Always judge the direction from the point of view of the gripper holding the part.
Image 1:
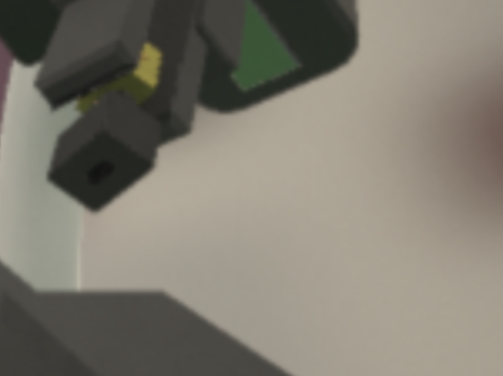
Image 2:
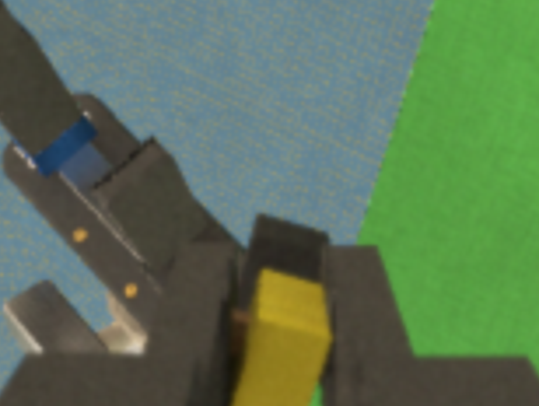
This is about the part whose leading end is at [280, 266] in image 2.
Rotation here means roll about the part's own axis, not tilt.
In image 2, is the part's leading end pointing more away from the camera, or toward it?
away
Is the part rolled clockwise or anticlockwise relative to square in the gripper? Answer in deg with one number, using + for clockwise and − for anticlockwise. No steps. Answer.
16
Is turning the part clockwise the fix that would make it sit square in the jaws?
no
